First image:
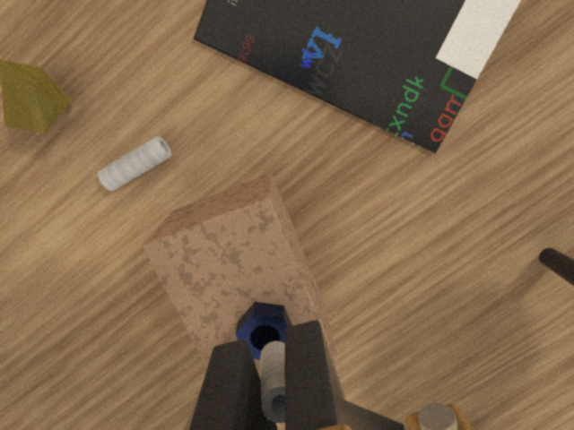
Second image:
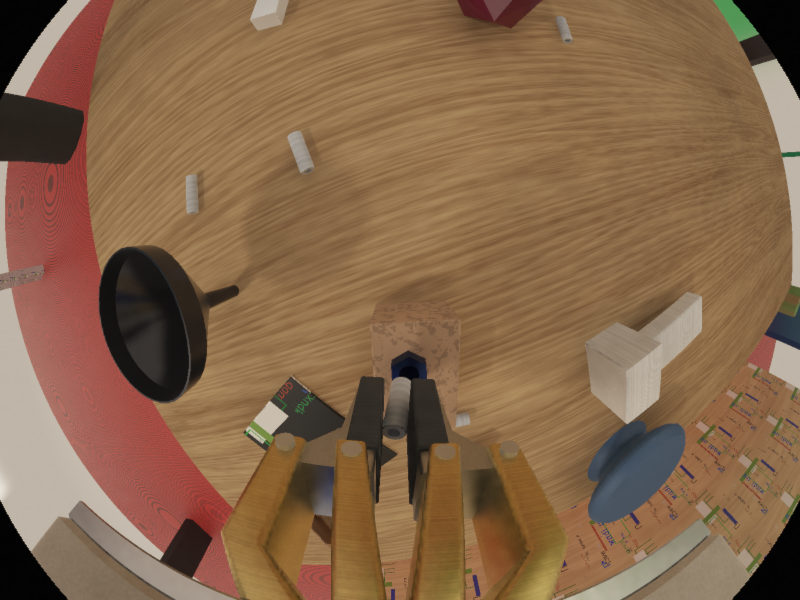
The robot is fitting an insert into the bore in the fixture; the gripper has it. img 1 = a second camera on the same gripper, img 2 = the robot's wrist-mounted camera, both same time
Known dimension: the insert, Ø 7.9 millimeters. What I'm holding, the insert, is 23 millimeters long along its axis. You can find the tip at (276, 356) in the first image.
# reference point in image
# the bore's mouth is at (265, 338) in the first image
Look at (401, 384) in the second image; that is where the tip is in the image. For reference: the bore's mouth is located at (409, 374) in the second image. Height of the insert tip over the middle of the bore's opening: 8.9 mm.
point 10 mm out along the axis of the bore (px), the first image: (263, 361)
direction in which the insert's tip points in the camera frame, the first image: [-0.07, -0.06, 1.00]
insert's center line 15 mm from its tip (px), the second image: (396, 413)
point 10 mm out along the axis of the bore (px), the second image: (410, 387)
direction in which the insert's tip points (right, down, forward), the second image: [0.11, -0.41, 0.90]
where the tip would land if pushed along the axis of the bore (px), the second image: (401, 374)
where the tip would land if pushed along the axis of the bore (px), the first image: (276, 336)

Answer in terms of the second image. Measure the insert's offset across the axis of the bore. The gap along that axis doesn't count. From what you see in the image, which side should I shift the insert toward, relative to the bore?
The right

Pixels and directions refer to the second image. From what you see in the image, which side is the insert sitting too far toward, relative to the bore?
The left

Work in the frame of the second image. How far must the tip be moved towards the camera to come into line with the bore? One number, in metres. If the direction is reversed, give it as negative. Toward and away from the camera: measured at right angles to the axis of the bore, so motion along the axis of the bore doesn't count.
-0.0006

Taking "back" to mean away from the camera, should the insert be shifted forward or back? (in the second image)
back

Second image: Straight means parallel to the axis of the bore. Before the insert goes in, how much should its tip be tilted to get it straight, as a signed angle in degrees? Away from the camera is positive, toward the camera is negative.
+12°

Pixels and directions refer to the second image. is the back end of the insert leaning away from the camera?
yes

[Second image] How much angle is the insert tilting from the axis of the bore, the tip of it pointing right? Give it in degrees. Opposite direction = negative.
8

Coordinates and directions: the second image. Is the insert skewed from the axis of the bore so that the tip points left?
no
